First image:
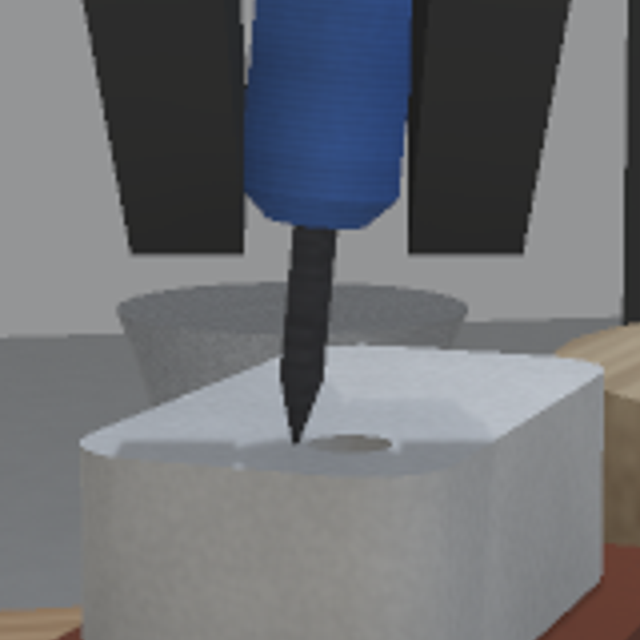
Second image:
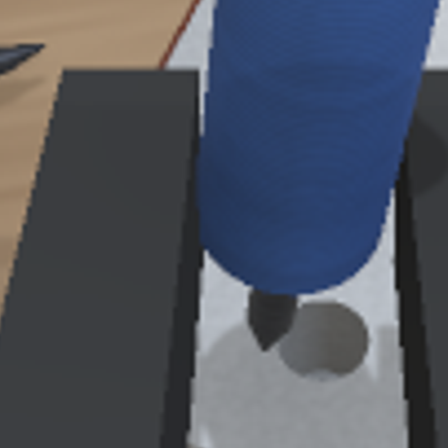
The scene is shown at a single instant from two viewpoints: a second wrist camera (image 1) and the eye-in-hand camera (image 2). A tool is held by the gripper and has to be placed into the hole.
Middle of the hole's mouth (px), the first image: (349, 443)
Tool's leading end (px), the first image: (295, 443)
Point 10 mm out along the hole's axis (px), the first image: (349, 297)
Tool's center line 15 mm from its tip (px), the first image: (315, 223)
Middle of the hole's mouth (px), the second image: (322, 340)
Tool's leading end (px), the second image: (264, 349)
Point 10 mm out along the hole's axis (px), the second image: (324, 264)
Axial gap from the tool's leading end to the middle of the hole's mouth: 0.2 mm
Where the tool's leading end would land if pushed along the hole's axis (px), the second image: (264, 350)
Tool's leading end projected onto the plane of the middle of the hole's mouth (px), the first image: (295, 446)
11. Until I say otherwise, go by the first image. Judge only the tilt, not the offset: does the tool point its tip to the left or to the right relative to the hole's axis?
Left
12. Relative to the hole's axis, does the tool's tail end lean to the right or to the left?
Right
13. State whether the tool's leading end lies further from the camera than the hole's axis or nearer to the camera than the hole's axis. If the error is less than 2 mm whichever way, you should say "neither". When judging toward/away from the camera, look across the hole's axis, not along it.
neither
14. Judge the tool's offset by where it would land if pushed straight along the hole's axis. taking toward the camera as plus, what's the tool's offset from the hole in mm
+0.7 mm
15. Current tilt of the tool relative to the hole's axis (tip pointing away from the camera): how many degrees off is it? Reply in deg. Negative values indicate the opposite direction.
0
